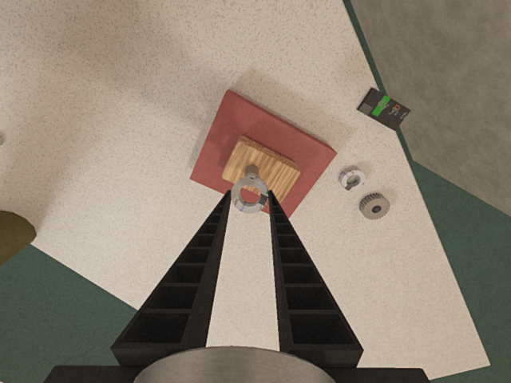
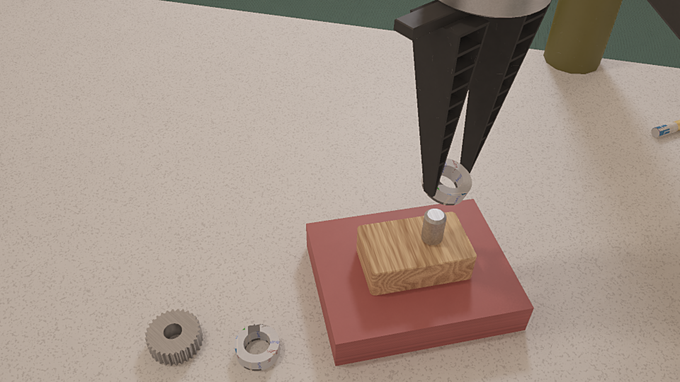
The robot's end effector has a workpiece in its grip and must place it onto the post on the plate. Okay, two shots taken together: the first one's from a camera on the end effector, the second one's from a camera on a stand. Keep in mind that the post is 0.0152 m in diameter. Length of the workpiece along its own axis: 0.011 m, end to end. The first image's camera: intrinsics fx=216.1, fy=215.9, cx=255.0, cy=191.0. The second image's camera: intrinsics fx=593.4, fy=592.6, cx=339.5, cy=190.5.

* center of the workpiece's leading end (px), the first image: (250, 192)
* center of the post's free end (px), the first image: (251, 180)
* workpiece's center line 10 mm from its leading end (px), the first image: (249, 195)
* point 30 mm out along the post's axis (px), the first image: (250, 196)
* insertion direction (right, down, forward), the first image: [0.01, -0.49, 0.87]
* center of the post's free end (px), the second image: (435, 214)
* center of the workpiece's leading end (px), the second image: (443, 186)
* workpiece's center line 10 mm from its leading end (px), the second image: (449, 177)
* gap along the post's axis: 2.73 cm
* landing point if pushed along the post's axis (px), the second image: (437, 216)
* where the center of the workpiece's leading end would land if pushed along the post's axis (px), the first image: (251, 178)
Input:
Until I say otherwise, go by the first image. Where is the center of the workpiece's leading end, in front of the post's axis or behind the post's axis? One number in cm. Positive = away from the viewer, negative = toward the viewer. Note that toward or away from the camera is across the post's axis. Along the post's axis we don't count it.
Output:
-0.20
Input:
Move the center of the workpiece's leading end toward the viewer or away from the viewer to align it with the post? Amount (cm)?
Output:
0.20 cm away
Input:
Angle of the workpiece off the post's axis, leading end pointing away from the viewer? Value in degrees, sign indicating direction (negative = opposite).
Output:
16.3
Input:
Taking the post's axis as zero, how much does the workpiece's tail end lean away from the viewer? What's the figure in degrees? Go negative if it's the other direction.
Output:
-16.3
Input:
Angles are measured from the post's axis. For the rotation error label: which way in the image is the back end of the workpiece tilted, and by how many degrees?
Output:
Left, 5.9°
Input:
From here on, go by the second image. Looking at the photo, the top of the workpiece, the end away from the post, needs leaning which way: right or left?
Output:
left
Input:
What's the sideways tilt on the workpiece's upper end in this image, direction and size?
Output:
Right, 16.3°
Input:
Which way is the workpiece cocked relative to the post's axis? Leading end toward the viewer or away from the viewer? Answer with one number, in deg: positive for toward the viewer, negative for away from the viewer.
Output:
-5.9
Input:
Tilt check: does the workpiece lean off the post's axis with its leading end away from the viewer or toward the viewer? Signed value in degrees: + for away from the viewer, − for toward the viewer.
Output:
5.9
